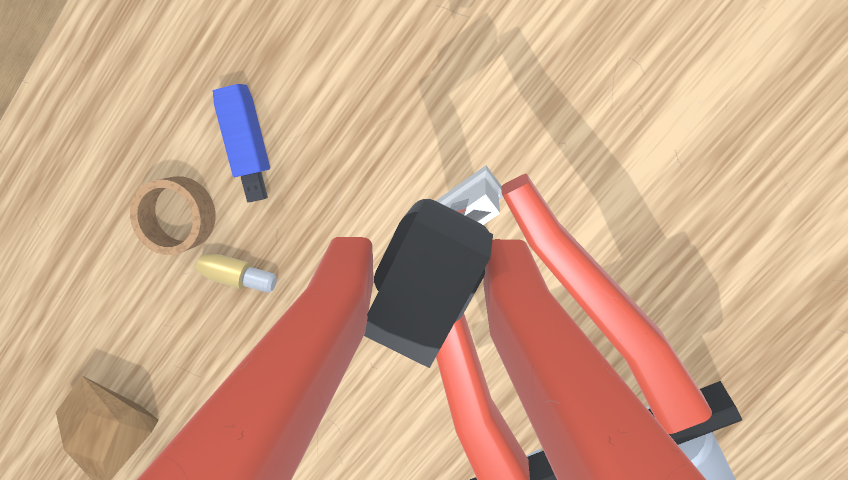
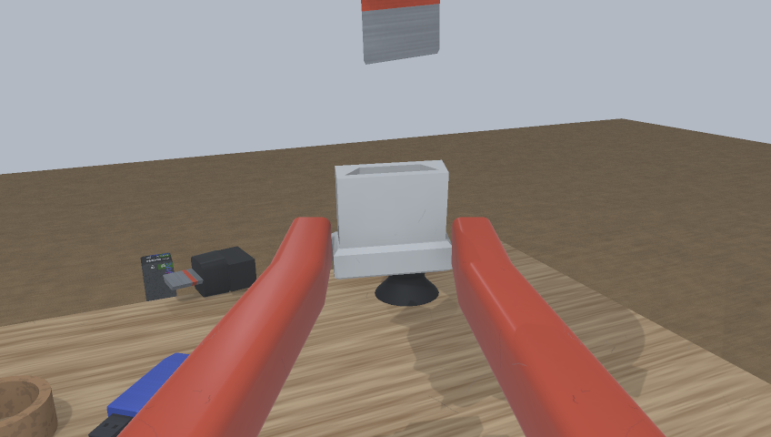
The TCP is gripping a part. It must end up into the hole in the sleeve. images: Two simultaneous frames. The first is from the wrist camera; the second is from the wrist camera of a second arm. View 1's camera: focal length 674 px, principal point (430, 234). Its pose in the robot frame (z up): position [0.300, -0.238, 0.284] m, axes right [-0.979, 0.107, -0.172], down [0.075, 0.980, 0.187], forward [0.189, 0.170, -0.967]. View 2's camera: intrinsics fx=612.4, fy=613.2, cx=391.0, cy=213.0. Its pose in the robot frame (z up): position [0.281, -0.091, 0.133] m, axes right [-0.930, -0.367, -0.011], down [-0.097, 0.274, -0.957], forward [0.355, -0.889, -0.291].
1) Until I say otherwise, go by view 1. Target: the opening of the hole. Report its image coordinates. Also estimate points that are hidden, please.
(458, 227)
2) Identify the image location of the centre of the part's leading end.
(446, 228)
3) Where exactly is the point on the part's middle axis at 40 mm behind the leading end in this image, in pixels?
(423, 292)
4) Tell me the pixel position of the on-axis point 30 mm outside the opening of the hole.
(454, 271)
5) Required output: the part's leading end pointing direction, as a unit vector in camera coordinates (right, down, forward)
[0.13, -0.30, 0.95]
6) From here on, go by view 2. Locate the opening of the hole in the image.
(391, 169)
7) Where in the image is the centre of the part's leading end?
(398, 57)
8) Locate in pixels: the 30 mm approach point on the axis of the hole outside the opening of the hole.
(391, 21)
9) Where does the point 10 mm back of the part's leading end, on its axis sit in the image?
(397, 6)
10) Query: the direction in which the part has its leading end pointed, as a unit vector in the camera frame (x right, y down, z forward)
[0.02, 0.91, 0.41]
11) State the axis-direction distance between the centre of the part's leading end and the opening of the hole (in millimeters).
21.3 mm
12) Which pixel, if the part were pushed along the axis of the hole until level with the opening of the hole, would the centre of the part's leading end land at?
(397, 155)
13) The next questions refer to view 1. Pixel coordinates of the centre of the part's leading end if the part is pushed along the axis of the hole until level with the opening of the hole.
(449, 201)
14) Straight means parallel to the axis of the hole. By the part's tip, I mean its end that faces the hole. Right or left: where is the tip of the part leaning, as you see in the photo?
right
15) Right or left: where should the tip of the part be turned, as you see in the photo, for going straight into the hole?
left
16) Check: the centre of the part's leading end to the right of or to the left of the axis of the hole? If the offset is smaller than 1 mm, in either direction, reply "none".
left
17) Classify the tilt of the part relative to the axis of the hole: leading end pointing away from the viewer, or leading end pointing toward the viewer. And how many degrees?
away, 2°
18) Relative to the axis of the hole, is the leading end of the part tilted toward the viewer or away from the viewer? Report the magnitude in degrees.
away, 2°
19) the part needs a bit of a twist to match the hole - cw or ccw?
cw
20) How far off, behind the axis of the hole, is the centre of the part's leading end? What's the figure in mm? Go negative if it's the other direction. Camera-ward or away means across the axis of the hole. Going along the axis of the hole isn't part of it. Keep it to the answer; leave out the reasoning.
-7.1
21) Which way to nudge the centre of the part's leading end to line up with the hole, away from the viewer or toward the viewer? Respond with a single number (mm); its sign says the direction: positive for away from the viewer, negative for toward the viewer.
+7.1
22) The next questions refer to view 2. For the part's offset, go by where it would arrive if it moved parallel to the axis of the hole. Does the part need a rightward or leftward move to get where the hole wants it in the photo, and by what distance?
Leftward, 1.4 mm
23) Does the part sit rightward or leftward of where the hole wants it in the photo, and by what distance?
Rightward, 1.4 mm
